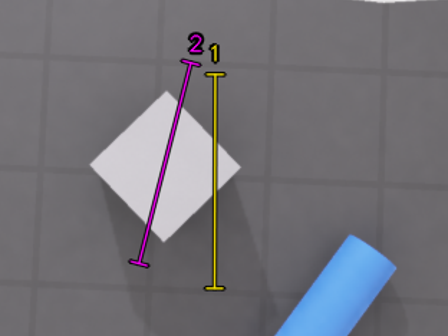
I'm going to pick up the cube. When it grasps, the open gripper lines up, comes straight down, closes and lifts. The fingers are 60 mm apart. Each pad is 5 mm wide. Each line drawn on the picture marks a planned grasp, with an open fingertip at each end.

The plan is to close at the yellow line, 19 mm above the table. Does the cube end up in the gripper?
No
